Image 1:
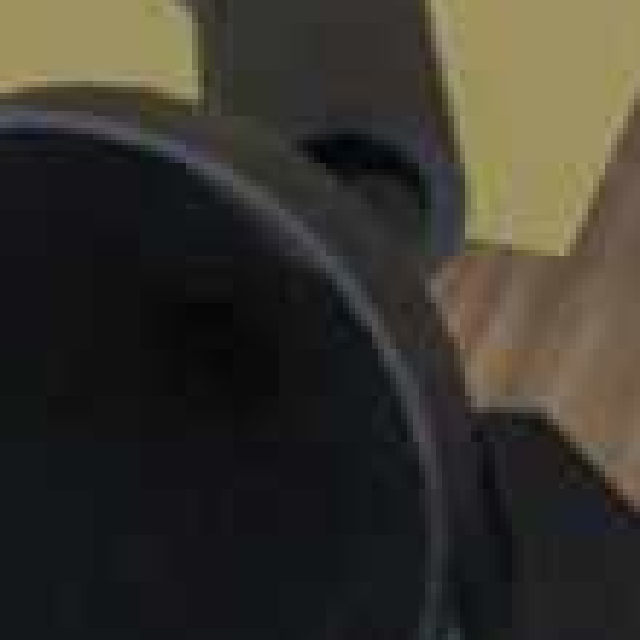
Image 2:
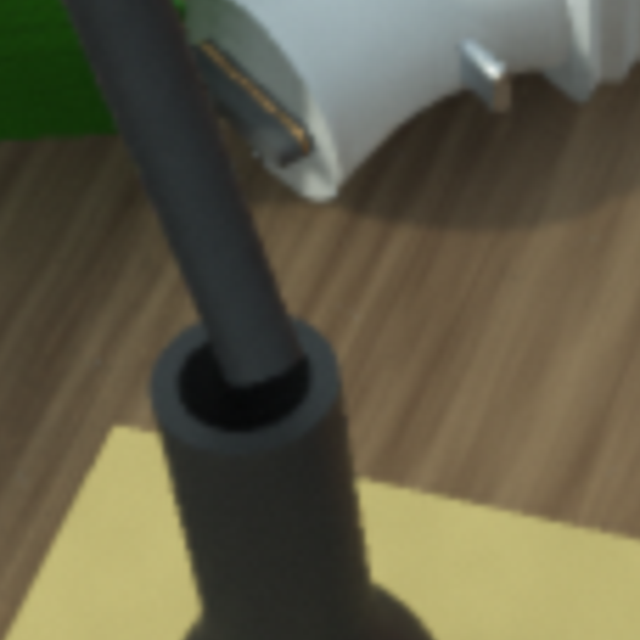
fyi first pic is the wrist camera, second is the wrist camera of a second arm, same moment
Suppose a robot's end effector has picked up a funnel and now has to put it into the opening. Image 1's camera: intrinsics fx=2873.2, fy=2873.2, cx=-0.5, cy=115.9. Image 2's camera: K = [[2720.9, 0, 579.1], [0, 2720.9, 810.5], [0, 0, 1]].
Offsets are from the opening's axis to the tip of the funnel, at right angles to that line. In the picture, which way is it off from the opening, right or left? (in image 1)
right
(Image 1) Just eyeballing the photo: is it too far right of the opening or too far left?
It's too far right.
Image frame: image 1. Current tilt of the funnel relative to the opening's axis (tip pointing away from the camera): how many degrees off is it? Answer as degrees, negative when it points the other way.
28
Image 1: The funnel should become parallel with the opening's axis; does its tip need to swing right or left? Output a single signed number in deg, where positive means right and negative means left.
-12
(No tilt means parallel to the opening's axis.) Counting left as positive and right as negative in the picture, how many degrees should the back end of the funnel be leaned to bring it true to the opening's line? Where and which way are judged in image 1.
-12°
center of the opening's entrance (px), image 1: (339, 211)
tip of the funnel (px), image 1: (372, 227)
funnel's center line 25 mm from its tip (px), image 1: (300, 290)
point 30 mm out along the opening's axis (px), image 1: (378, 476)
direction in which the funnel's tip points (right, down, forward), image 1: [0.31, -0.12, 0.94]
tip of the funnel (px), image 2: (264, 365)
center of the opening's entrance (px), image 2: (244, 380)
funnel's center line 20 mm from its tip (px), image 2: (188, 176)
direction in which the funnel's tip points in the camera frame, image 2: [0.30, 0.81, 0.50]
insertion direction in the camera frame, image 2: [0.03, 0.54, 0.84]
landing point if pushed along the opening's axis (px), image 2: (266, 379)
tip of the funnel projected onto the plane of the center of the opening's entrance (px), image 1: (369, 211)
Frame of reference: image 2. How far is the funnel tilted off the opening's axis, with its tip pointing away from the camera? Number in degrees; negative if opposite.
-28
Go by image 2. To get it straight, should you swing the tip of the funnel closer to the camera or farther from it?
farther
